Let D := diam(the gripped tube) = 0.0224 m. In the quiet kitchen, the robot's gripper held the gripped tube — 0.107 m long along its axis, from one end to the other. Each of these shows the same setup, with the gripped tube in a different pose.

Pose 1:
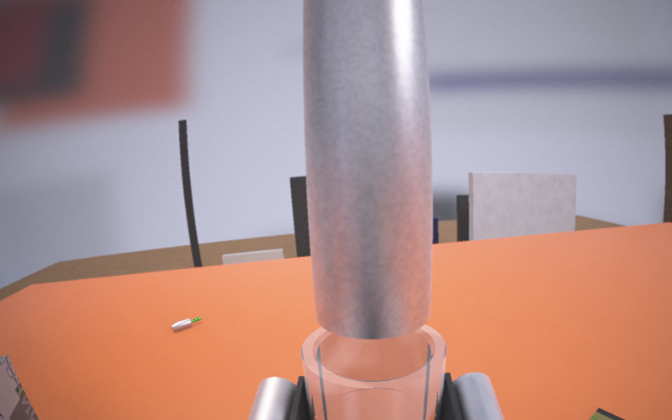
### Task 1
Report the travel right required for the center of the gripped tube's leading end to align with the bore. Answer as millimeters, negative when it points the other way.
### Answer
0.0

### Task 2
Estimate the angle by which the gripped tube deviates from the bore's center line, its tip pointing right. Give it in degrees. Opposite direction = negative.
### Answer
0.0

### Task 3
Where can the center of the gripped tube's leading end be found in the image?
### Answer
(373, 312)

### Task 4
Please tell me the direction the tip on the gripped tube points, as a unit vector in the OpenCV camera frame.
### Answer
[0.03, 0.97, 0.24]

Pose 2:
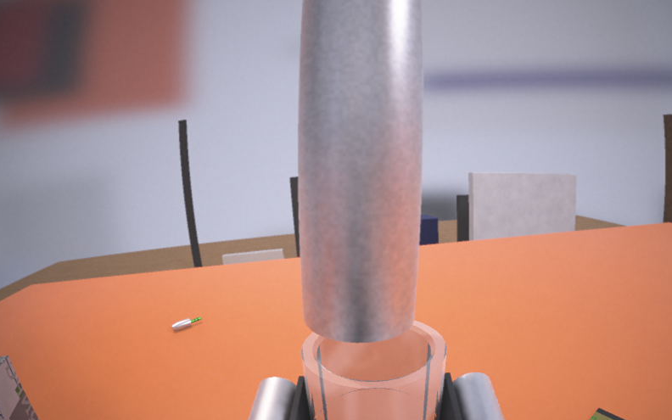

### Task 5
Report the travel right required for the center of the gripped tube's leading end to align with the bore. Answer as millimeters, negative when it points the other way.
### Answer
2.9

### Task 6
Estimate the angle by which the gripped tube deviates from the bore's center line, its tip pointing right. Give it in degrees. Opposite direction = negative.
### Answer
-2.5

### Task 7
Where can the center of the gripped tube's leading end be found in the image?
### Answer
(358, 314)

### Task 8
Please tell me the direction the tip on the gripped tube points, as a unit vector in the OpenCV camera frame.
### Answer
[-0.01, 0.96, 0.26]

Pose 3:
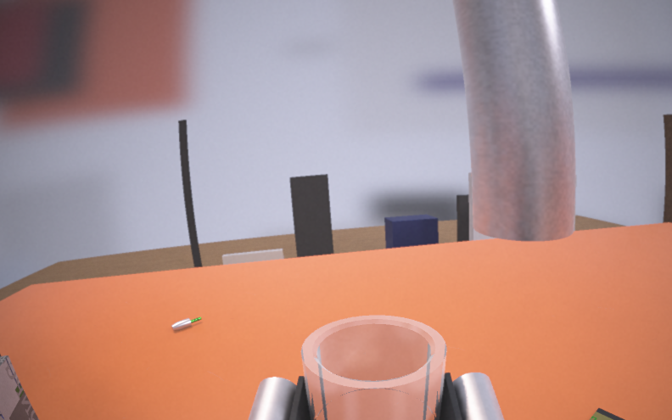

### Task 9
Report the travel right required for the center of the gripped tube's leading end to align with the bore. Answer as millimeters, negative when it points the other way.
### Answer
-30.4

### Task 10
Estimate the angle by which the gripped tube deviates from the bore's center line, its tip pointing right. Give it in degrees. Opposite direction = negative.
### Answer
2.7

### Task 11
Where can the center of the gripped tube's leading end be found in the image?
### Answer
(523, 226)

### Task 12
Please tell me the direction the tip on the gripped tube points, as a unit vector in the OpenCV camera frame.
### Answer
[0.10, 0.95, 0.30]

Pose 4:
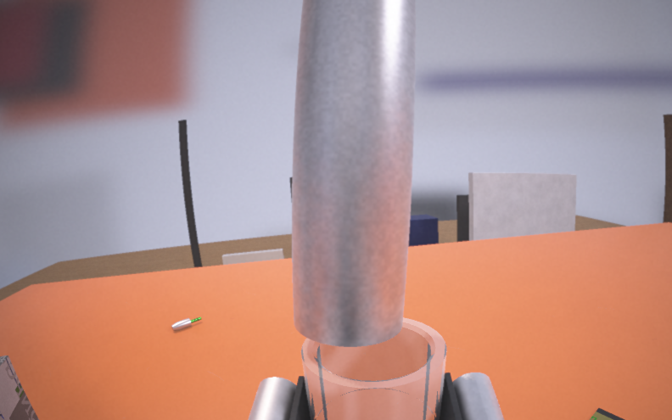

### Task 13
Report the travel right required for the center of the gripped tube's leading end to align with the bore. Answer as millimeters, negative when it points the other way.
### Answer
5.1

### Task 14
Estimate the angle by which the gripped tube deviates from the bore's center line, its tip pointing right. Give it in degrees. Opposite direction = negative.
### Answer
-3.9

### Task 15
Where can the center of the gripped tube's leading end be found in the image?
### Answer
(348, 320)

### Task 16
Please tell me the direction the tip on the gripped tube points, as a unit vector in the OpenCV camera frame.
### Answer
[-0.03, 0.97, 0.22]

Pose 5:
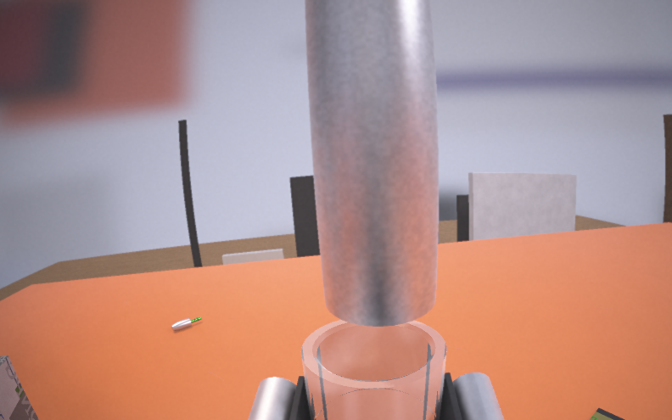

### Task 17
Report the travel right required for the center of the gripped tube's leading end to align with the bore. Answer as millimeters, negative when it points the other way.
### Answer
-1.5

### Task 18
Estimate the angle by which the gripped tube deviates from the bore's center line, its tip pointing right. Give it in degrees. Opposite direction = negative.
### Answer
0.6

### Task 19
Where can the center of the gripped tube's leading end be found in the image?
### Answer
(380, 297)

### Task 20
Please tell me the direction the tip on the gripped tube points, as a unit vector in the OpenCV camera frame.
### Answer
[0.05, 0.94, 0.34]

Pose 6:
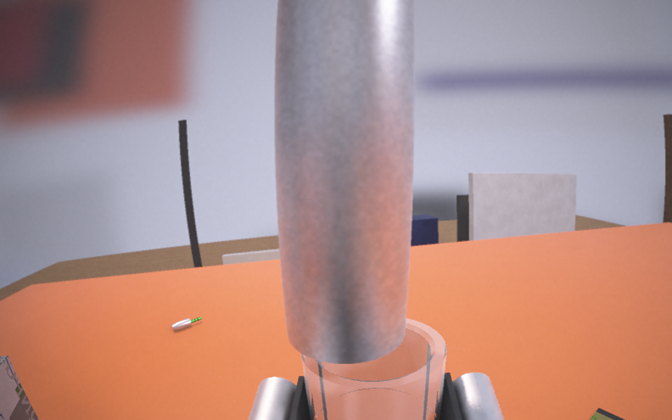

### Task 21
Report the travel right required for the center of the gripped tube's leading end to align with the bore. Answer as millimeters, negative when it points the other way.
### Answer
5.3

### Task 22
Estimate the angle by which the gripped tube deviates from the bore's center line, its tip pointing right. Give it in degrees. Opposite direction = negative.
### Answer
-2.1

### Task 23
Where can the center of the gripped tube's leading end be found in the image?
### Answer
(346, 328)

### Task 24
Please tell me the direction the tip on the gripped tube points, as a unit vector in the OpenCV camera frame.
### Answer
[-0.01, 0.95, 0.31]

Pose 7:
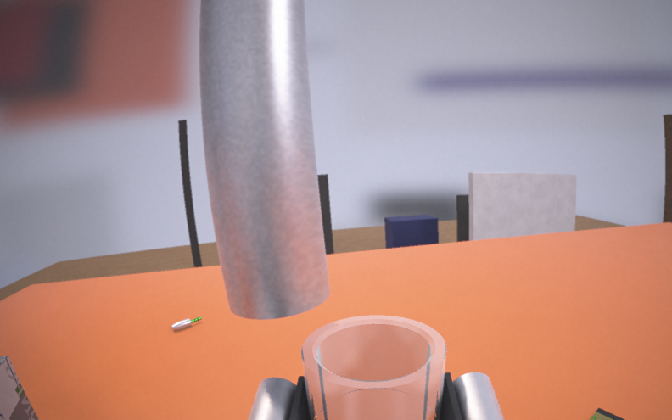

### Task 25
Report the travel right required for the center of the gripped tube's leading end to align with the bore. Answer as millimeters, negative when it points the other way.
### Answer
19.1

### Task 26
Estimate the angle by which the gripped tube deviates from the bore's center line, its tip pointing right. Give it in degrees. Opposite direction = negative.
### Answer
2.9

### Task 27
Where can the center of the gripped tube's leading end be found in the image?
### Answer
(279, 297)

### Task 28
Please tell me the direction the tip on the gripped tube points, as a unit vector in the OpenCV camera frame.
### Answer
[0.08, 0.96, 0.25]

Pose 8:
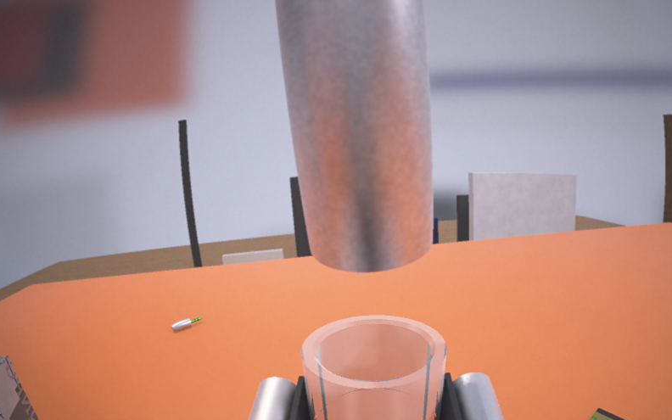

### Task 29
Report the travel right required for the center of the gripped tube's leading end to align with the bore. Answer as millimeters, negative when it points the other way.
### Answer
0.0

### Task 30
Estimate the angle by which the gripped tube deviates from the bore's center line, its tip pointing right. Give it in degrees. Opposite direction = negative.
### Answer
2.9

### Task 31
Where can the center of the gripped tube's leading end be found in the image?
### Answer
(371, 239)

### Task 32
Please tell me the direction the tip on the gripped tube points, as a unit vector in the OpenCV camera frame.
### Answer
[0.09, 0.87, 0.49]
